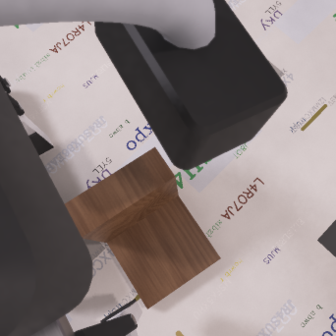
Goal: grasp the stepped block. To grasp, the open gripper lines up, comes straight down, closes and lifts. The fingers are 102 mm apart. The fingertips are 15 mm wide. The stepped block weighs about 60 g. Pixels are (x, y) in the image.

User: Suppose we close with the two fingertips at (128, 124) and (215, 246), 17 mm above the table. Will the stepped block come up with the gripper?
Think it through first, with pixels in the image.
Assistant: Way in: clear.
The fingers overlap it by 47 mm from their tips.
Width at the pads: 19 mm
Once gripped, the pads press on it head-on.
Weight: about 60 g
Center of mass: (139, 215), 28 mm horizontally from the middle of where it's gripped
The pads can hold that.
Answer: Yes.
